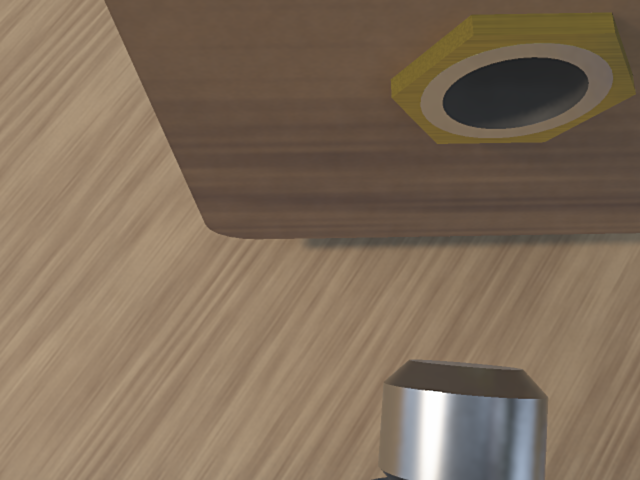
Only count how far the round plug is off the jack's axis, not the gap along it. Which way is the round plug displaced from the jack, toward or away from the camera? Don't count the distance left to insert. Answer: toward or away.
toward
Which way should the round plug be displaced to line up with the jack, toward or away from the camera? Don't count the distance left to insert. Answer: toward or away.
away
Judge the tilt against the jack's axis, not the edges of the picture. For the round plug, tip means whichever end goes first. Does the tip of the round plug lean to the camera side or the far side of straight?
It leans to the camera side, by 10°.
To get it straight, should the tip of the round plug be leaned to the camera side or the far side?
Lean it 10° to the far side.
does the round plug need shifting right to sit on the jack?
yes
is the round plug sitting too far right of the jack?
no
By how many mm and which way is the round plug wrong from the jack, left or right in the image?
8.4 mm left
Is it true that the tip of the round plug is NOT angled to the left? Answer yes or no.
yes
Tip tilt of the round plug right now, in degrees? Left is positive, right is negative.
-8°
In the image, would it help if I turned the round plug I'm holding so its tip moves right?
No
